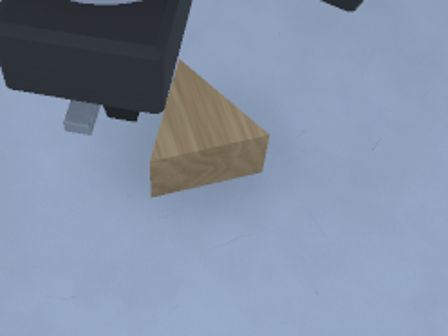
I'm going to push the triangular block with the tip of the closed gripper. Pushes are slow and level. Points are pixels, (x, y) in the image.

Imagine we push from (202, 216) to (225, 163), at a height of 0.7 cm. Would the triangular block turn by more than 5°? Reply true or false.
true
